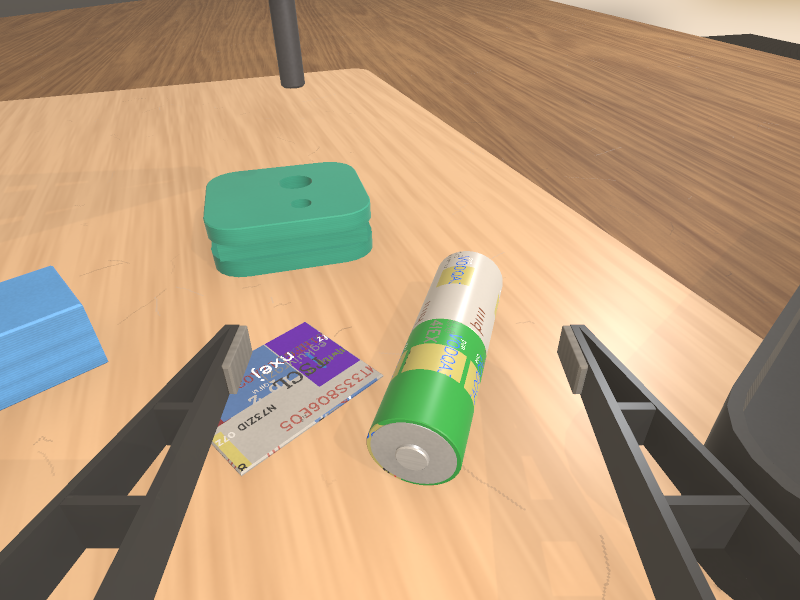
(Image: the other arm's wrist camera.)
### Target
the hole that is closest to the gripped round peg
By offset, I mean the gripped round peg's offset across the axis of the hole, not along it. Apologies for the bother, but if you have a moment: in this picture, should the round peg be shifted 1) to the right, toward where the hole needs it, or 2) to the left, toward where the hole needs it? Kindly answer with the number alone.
2
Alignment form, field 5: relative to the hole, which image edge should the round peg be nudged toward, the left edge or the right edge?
Left edge
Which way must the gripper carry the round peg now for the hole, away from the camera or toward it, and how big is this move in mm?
Away from the camera, 3 mm.
